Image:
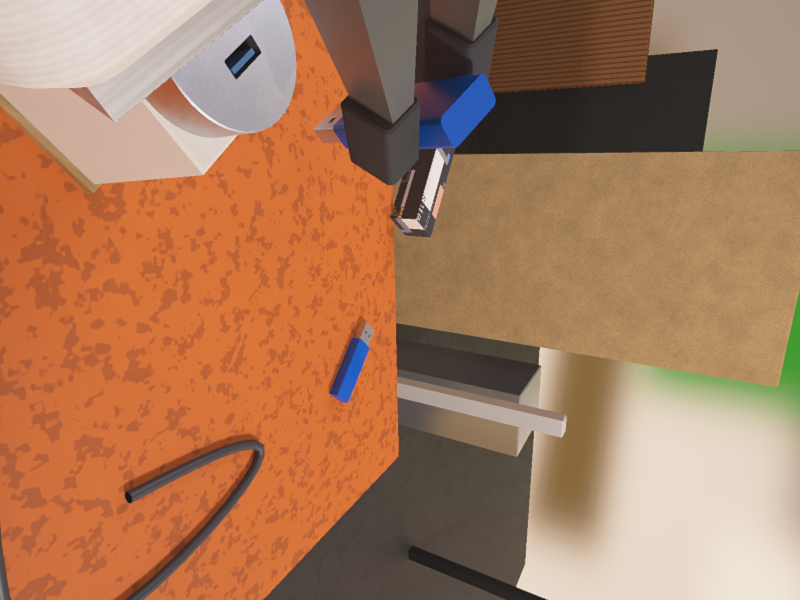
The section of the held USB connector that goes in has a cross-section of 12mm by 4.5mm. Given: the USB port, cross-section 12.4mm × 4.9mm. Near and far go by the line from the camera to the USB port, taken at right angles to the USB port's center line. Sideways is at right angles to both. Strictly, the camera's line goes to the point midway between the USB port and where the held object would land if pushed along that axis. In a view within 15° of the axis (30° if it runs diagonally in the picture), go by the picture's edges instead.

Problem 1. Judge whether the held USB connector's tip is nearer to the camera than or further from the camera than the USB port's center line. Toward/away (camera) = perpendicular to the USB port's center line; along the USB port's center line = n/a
Further
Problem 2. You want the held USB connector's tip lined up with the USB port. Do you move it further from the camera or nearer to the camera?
Nearer
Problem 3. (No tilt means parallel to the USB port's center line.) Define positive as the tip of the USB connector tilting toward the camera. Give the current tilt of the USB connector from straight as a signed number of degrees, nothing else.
-20
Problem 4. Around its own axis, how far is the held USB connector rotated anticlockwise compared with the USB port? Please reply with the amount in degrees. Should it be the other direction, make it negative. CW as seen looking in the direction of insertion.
0
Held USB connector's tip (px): [332, 122]
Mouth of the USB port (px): [243, 56]
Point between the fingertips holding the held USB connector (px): [421, 120]
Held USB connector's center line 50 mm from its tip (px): [468, 110]
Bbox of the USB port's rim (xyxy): [223, 33, 262, 80]
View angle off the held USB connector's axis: 31°
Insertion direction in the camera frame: [-0.85, -0.08, 0.53]
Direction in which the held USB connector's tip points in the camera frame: [-0.62, -0.23, 0.75]
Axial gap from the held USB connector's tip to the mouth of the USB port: 14.2 mm
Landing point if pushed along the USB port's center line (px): [293, 127]
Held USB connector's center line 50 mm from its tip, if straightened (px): [515, 96]
